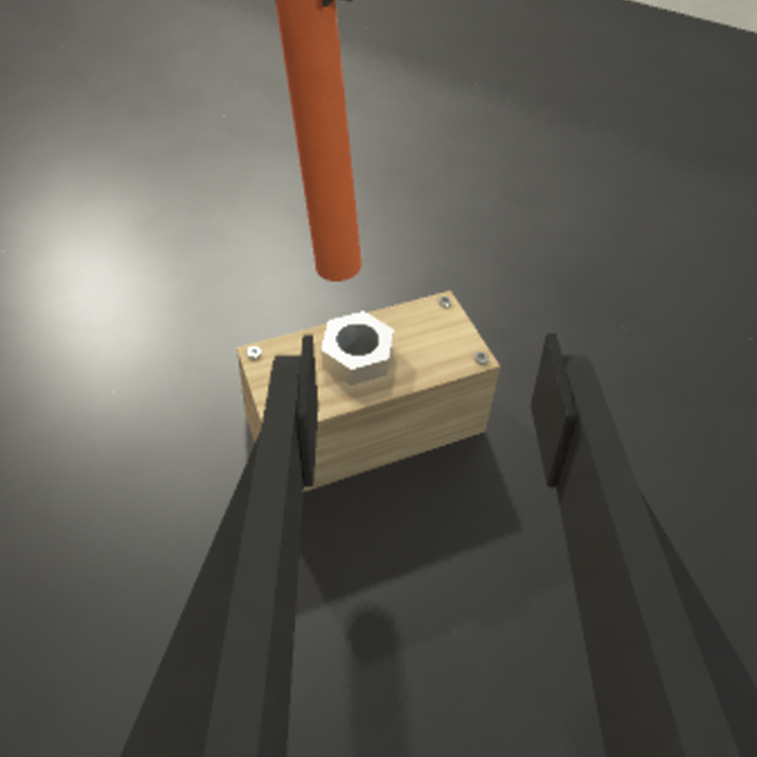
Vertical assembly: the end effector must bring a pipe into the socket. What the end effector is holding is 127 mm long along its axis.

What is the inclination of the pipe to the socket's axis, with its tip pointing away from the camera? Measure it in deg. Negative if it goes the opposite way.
-1.3

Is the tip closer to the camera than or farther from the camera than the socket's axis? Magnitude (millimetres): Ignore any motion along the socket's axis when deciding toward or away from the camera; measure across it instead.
farther, 4.5 mm

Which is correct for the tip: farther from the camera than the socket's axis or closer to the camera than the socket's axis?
farther

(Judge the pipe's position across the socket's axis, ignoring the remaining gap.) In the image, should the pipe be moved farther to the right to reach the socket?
Yes

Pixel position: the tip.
(338, 265)

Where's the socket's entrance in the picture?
(357, 339)

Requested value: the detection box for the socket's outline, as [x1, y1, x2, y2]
[335, 322, 379, 356]

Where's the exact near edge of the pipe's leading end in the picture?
(338, 281)

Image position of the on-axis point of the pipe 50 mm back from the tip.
(323, 147)

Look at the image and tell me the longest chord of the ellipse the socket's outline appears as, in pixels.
44 px

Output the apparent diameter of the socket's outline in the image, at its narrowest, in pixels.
33 px

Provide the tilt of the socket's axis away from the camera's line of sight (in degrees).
41.2 degrees

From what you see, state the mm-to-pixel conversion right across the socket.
2.6

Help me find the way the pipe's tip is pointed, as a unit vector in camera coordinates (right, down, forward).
[0.07, 0.78, 0.63]

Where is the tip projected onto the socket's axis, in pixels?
(359, 275)

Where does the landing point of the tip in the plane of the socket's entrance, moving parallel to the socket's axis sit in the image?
(338, 330)

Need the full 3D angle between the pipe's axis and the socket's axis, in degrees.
5.8 degrees
